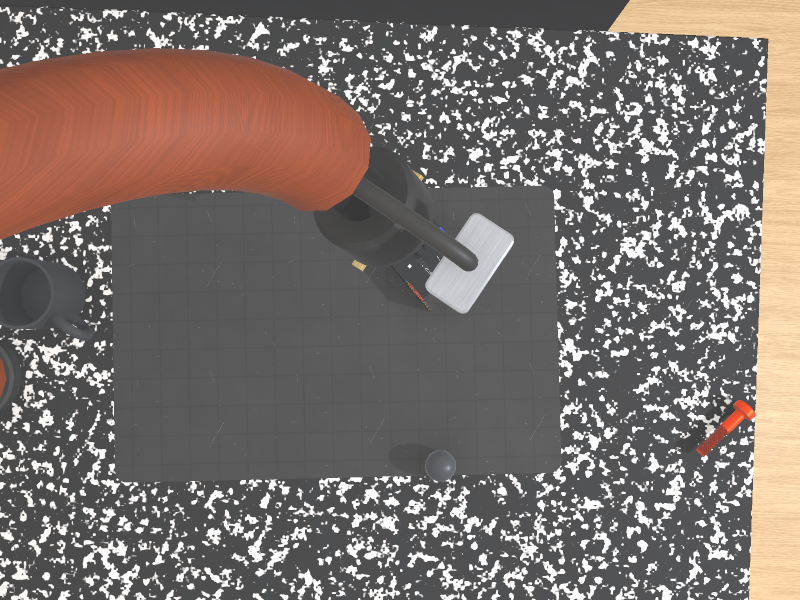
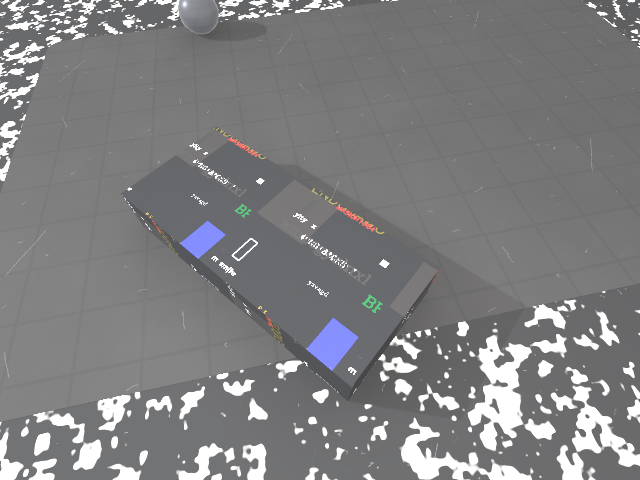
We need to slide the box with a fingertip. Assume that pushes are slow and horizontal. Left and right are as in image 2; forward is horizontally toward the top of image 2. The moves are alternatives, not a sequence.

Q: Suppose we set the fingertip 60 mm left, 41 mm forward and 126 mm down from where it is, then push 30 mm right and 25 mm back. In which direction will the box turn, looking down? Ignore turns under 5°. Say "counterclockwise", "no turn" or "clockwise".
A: no turn

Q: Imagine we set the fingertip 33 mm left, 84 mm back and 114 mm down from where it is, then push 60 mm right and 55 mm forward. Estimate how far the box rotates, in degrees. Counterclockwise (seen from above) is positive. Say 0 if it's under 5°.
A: 27

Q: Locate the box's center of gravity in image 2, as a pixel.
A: [272, 243]
